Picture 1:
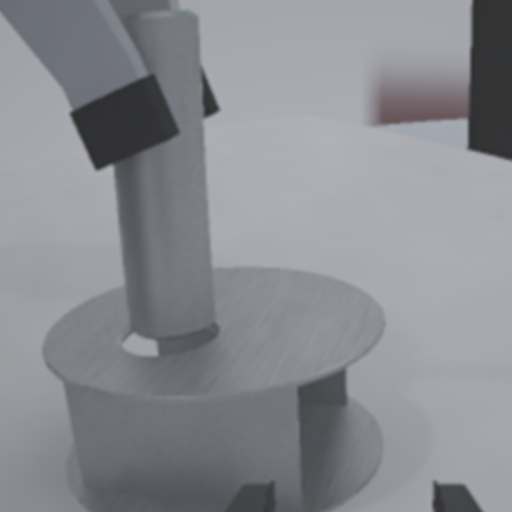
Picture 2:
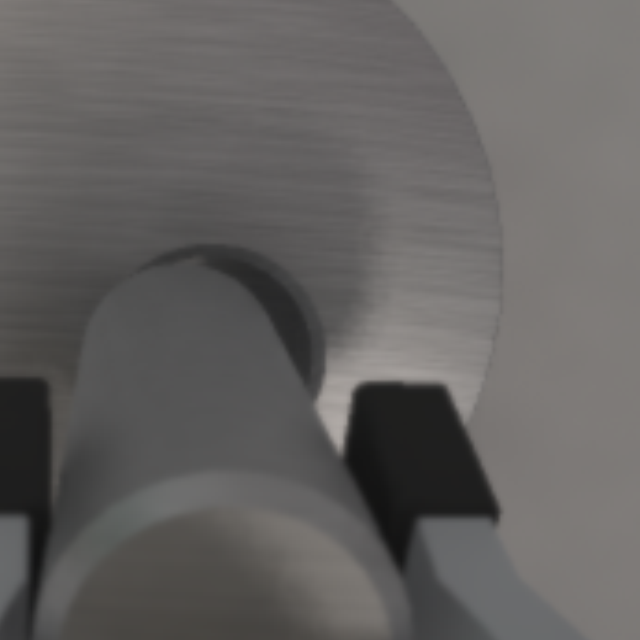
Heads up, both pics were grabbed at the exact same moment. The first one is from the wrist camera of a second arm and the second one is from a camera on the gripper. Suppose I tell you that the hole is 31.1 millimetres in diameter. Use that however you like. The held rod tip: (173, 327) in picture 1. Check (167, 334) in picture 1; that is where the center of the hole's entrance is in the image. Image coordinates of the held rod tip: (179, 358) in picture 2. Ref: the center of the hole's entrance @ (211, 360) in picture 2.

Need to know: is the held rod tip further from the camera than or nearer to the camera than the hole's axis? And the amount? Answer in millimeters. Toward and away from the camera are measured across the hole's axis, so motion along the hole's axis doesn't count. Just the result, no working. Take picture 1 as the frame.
4.3 mm further
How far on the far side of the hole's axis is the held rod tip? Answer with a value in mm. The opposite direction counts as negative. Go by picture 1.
4.3
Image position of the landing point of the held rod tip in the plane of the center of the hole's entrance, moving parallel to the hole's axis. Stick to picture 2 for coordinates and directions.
(179, 357)
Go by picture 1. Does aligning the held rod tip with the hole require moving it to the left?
yes
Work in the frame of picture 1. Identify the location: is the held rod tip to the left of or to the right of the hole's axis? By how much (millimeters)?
2.1 mm right
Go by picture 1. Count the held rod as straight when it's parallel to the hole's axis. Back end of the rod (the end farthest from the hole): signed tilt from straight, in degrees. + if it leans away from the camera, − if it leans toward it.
2°
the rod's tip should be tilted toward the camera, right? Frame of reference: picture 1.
no
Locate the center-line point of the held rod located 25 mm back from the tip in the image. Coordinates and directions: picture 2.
(186, 400)
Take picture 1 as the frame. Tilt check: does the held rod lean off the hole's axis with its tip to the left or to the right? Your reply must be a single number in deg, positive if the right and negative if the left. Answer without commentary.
-1
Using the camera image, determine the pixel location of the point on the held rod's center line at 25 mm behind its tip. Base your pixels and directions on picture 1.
(166, 255)
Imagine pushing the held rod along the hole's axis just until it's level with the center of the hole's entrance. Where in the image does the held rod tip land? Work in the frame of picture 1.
(173, 329)
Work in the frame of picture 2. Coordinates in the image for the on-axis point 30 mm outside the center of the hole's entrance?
(234, 410)
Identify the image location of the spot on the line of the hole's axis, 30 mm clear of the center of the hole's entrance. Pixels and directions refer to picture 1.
(158, 248)
